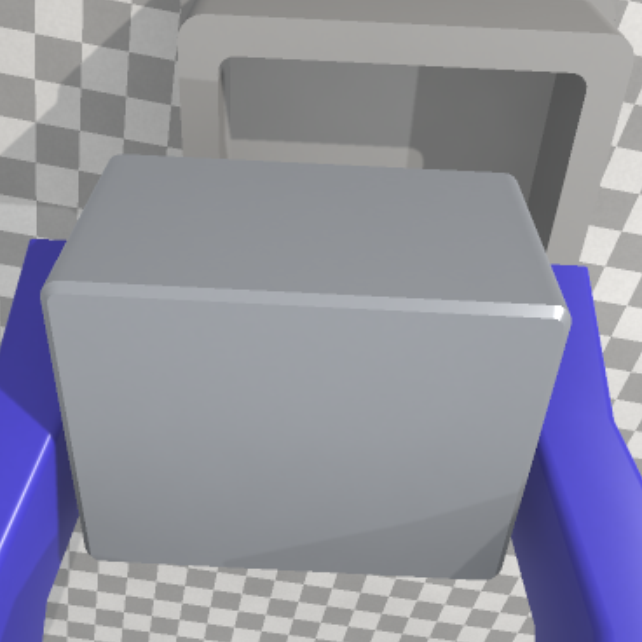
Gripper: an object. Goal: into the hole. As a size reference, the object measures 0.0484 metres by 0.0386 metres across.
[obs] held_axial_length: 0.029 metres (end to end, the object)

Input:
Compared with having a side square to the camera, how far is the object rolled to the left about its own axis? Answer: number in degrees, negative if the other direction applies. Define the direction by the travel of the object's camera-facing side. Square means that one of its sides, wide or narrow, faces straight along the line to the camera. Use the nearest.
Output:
0
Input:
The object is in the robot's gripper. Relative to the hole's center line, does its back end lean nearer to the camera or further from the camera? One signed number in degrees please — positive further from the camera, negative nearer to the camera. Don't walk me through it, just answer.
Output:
0
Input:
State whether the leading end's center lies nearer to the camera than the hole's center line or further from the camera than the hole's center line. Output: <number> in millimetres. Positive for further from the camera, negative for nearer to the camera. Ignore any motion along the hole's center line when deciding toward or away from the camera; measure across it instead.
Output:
+4
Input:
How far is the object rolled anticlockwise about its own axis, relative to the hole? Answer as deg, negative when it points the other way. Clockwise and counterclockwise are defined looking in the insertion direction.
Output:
0
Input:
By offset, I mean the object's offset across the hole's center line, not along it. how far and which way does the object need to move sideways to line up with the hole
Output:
12 mm right
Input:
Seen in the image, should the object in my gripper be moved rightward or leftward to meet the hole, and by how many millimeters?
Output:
Rightward, 12 mm
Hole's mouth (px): (388, 200)
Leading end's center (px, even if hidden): (306, 298)
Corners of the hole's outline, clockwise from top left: (217, 55), (590, 73), (529, 319), (222, 304)
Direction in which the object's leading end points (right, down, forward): [0.03, -0.60, 0.80]
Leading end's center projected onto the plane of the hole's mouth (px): (309, 227)
